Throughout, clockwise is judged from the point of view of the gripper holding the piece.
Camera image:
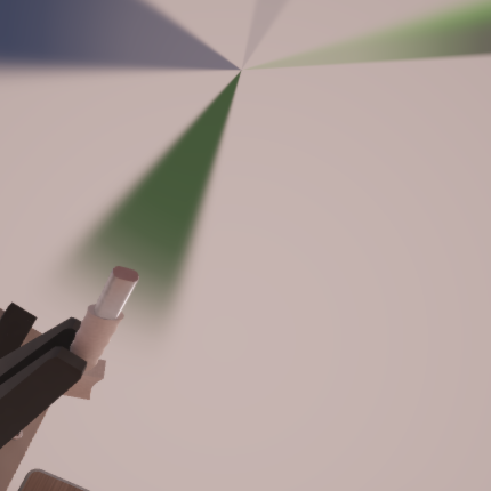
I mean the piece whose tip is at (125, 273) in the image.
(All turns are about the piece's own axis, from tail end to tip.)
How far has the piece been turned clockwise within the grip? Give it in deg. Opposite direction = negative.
16
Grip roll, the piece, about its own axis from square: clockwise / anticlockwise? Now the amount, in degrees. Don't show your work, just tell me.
Clockwise, 16°
